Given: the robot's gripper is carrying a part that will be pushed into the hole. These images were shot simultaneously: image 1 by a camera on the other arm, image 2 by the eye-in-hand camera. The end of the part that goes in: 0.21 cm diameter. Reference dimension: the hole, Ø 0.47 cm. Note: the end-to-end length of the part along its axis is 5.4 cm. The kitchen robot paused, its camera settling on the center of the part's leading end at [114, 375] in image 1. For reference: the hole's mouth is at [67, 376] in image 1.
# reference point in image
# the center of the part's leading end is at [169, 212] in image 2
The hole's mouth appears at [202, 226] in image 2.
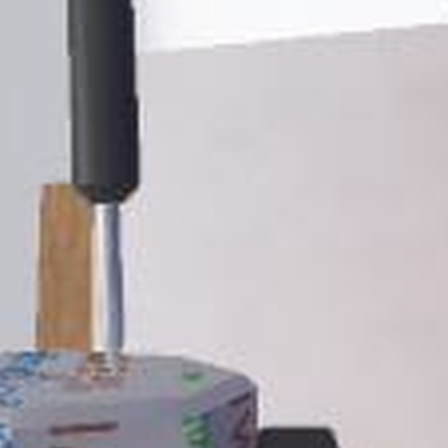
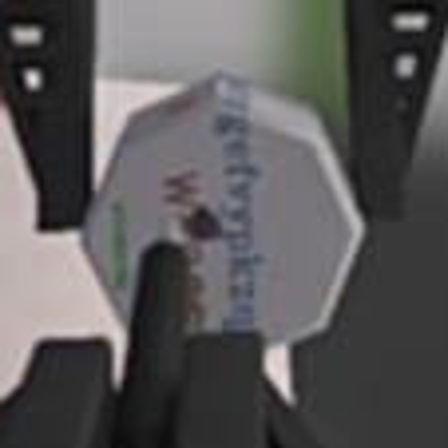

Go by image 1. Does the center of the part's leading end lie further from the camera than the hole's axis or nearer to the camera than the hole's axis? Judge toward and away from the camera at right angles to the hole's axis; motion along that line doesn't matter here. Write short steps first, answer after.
Image 1: tip at [114, 375], hole at [67, 376]
Image 2: tip at [169, 212], hole at [202, 226]
Let g be the gap along the axis, d the offset away from image 1's camera, and s the offset to the right in image 1
s ≈ 4.1 mm
In image 1 it looks 0.0 mm out along the axis: 0.99 g + 0.13 d = 0.0
In image 2 it looks -1.3 mm out along the axis: 0.36 g + 0.91 d + 0.23 s = -1.3
Solving: g = 0.3 mm, d = -2.6 mm
Answer: nearer
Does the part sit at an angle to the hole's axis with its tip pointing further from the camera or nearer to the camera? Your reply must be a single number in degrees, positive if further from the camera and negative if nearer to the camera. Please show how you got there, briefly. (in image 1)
If it were straight, the part would be seen about 82° from end-on
It's seen about 85° from end-on
Its tail end leans 85 - 82 = 3° further from the camera, so its tip points nearer to the camera
Answer: -3
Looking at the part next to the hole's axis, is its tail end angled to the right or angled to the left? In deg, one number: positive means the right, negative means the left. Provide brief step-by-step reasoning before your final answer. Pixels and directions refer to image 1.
Tip at [114, 375]
30 mm back along its center line: [101, 32]
If it were straight, that would be at [115, 29]
The difference has a component of 14.2 px to the left
At about 10.93 px/mm, that's 14.2 / 10.93 = 1.3 mm
Its tail end leans asin(1.3 / 30) = 2° that way, so its tip points to the right
Answer: -2
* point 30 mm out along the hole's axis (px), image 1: [71, 38]
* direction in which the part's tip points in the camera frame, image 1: [0.05, 0.98, -0.21]
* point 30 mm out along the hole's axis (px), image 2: [187, 332]
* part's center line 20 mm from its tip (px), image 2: [163, 280]
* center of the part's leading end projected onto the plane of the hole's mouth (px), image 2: [170, 211]
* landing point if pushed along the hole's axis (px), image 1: [114, 380]
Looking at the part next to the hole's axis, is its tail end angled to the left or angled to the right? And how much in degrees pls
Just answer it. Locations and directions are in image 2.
3 degrees right
